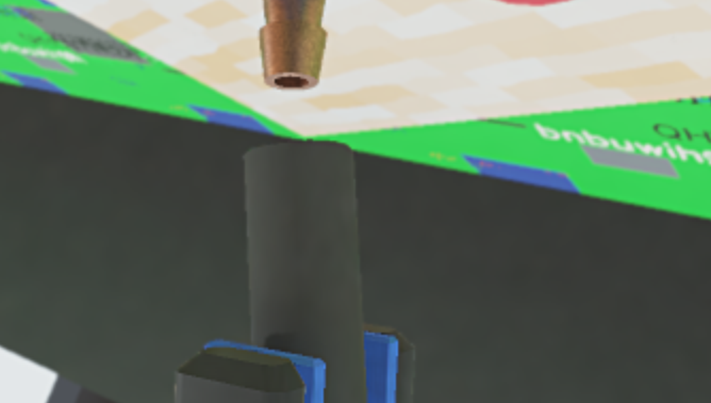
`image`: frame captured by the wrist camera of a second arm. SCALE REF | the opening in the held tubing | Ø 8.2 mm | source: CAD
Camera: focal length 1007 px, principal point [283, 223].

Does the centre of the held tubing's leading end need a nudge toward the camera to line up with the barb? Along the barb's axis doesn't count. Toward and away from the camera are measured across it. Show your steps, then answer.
Leading end at [298, 151], barb at [291, 82]
Gap along the axis ≈ 7.1 mm
Pushed straight on, it lands at [300, 90]
Its miss has a component of 7.6 px away from the camera
Scale that way ≈ 2.94 px/mm
Offset = 7.6 / 2.94 = 2.6 mm
=> yes
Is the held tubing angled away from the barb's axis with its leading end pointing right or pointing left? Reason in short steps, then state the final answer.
Leading end at [298, 151]
20 mm back along its center line: [307, 331]
If it were straight, that would be at [292, 330]
The difference has a component of 14.6 px right
At about 9.24 px/mm, that's 14.6 / 9.24 = 1.6 mm
Its rear end leans asin(1.6 / 20) = 5° that way, so its leading end points left
=> left
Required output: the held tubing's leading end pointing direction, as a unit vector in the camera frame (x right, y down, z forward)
[-0.05, -0.99, 0.14]
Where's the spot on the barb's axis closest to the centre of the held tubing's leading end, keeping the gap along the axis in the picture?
[289, 144]
